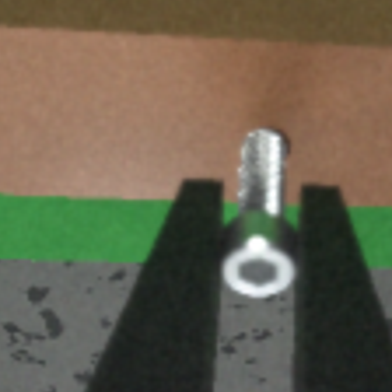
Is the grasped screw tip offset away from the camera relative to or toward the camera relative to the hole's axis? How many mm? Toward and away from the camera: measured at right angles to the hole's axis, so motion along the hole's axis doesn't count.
toward, 0.2 mm

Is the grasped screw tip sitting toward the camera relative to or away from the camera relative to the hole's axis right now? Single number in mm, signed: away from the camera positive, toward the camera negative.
-0.2

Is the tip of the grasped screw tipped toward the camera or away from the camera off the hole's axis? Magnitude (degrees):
0°

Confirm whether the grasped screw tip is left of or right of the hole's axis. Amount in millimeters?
left, 0.6 mm

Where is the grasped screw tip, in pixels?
(263, 145)

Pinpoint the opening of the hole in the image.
(268, 146)

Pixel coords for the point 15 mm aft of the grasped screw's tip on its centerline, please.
(260, 220)

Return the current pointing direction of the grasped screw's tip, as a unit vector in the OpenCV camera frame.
[-0.06, -0.70, 0.71]

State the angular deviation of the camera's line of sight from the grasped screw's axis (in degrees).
38°

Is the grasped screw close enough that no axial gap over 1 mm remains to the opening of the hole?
yes

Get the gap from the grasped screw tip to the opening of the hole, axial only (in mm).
0.2 mm

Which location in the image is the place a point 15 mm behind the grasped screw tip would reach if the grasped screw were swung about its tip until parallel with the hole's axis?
(260, 220)

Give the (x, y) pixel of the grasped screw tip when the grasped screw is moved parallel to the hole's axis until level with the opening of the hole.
(263, 145)
